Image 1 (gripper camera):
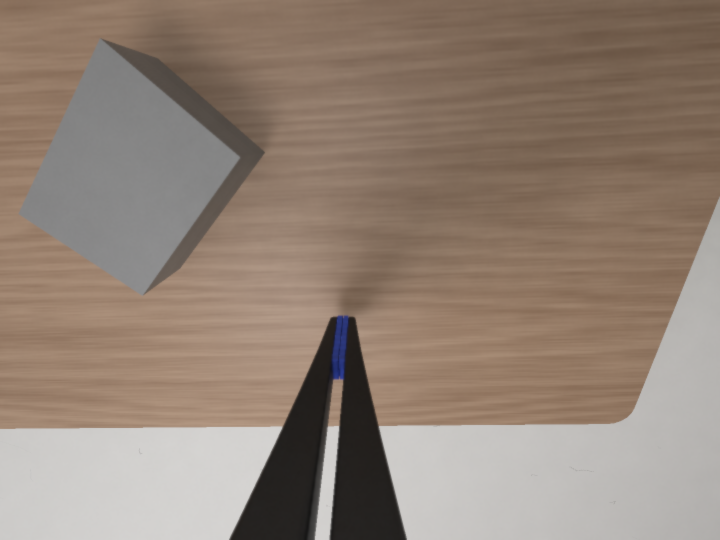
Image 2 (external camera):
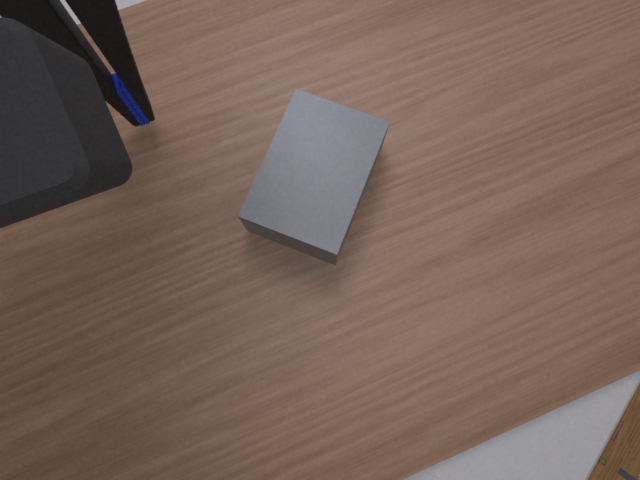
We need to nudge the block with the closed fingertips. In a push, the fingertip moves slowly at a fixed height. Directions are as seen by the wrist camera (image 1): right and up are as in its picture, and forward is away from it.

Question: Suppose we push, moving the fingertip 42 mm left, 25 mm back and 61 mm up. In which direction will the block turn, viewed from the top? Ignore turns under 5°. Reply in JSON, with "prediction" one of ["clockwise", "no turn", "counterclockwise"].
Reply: {"prediction": "counterclockwise"}
